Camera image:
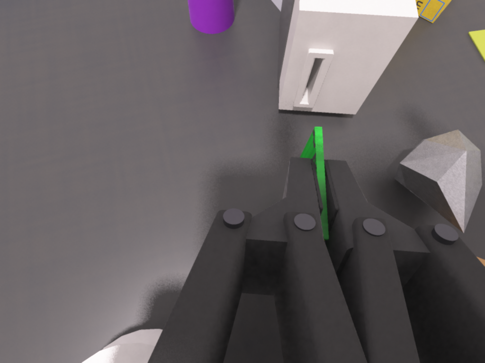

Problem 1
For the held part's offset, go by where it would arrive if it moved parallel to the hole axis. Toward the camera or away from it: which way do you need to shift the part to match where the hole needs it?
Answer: Away
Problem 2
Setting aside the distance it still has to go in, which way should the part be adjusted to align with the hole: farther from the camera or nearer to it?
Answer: Farther
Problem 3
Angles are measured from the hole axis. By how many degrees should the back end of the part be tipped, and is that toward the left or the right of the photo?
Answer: 2°, toward the left.
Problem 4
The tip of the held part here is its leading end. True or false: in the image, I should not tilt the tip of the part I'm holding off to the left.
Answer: True
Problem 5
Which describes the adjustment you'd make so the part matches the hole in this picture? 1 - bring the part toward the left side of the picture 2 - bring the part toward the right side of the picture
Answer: 2
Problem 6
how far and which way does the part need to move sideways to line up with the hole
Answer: 1 mm right
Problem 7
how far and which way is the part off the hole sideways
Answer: 1 mm left
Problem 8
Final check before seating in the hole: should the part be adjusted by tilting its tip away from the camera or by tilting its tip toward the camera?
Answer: It should be adjusted by tilting its tip 3° away from the camera.
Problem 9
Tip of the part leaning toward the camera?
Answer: Yes
